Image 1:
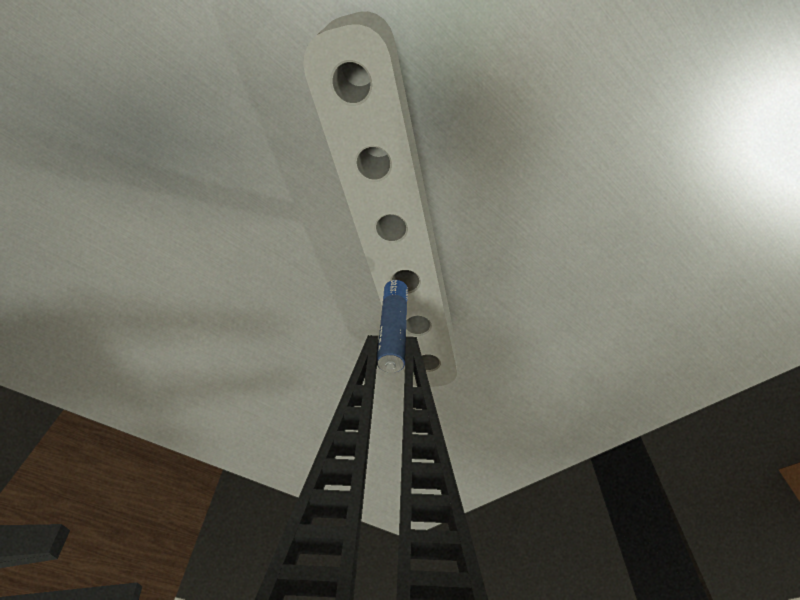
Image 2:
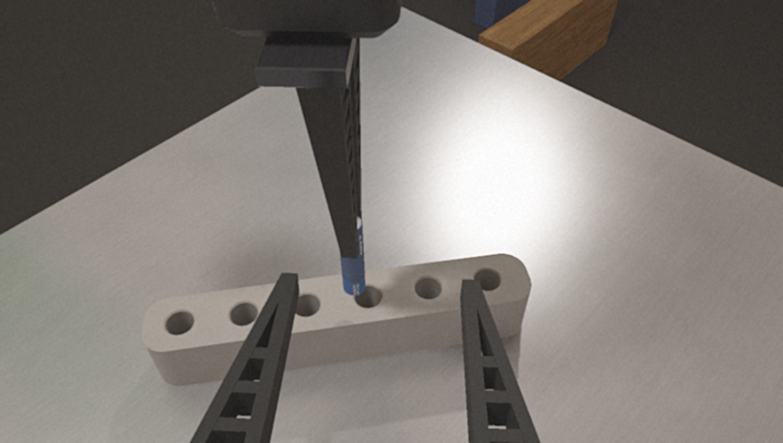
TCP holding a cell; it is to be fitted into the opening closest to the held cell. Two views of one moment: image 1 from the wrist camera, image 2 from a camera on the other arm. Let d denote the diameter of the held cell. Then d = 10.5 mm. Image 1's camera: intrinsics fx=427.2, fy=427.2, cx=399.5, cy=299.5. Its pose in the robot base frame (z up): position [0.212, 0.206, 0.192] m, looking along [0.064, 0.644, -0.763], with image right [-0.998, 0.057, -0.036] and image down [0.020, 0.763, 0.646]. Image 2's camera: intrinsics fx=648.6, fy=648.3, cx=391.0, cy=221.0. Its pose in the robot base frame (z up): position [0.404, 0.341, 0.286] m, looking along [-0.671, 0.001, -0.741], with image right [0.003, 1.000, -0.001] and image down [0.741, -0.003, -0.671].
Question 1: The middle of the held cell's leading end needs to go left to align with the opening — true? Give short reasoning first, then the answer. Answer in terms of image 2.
Tip at (354, 286), opening at (367, 295)
Gap along the axis ≈ 12.3 mm
Pushed straight in, it lands at (355, 302)
Its miss has a component of 12.8 px left
Scale that way ≈ 2.1 px/mm
Offset = 12.8 / 2.1 = 6.1 mm
Final answer: No

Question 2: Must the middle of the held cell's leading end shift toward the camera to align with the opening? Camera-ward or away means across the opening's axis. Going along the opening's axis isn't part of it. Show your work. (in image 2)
Image 2: tip at (354, 286), opening at (367, 295)
Image 1: tip at (395, 288), opening at (405, 281)
Let g be the gap along the axis, d the offset away from image 2's camera, and s the offset to the right in image 2
s ≈ -6.1 mm
In image 2 it looks 4.5 mm out along the axis: 0.58 g + 0.81 d + 0.01 s = 4.5
In image 1 it looks -4.2 mm across the axis (right is positive): 0.99 d + 0.16 s = -4.2
Solving: g = 12.4 mm, d = -3.3 mm
Final answer: No
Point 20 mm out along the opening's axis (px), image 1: (404, 309)
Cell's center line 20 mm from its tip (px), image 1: (393, 319)
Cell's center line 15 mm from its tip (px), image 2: (352, 266)
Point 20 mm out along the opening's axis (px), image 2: (366, 270)
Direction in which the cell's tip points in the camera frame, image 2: [0.00, 0.67, 0.74]
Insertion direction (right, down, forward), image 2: [0.00, 0.67, 0.74]
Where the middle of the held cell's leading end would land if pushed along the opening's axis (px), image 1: (397, 272)
